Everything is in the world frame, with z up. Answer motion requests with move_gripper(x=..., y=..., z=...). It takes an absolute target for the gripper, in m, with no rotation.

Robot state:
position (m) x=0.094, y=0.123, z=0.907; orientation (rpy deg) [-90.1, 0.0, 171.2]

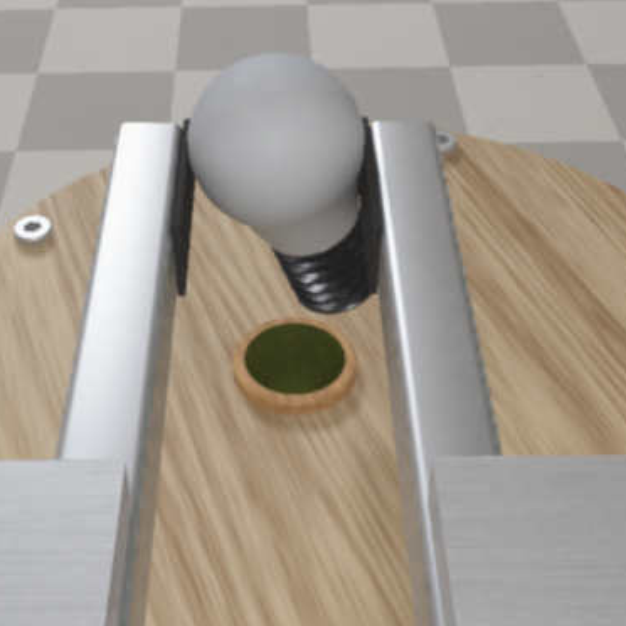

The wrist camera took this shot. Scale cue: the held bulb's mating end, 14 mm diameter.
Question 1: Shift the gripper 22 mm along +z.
move_gripper(x=0.094, y=0.123, z=0.929)
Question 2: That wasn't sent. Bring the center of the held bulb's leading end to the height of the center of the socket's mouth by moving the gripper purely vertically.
move_gripper(x=0.094, y=0.123, z=0.895)
